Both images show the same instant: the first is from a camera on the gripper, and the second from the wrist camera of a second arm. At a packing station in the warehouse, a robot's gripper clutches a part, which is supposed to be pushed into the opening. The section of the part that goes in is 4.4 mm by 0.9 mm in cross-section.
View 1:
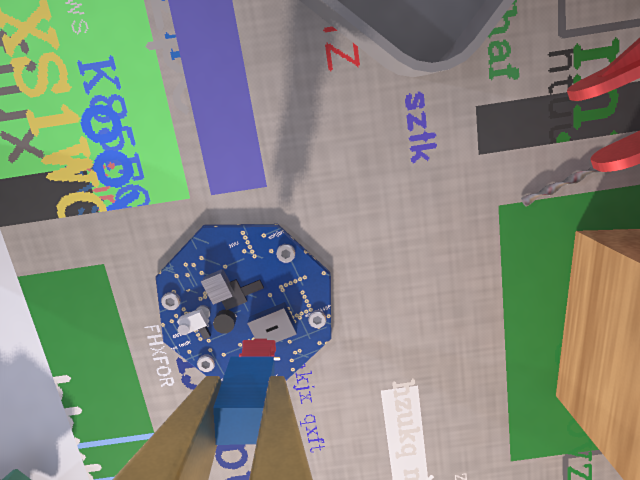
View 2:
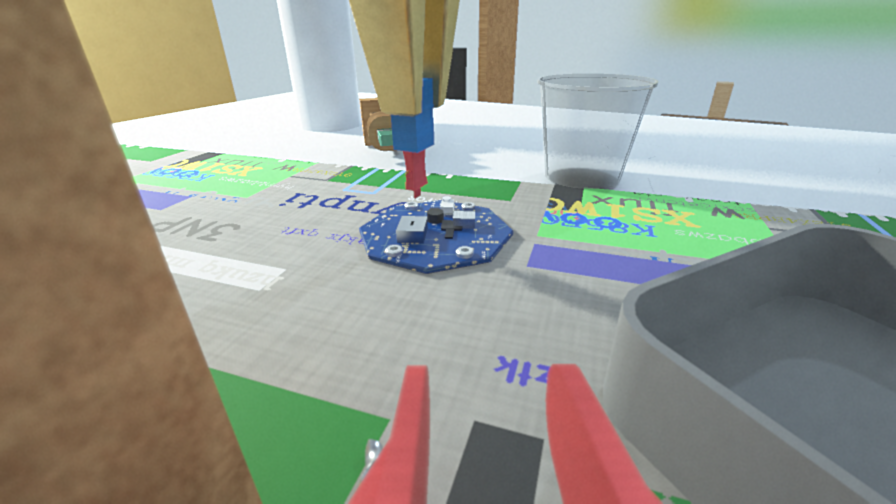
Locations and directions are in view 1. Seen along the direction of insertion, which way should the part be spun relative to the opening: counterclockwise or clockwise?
It should be spun counterclockwise.
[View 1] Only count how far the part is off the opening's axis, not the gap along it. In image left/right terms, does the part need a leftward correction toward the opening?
No
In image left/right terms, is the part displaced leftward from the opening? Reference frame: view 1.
Yes
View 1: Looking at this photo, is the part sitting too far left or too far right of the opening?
It's sitting too far left.
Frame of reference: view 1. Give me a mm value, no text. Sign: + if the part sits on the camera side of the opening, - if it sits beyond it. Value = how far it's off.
0.9
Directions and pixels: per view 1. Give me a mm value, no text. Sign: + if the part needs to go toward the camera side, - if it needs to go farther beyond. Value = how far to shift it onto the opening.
-0.9
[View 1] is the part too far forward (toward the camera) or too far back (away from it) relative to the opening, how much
too far forward, 0.9 mm
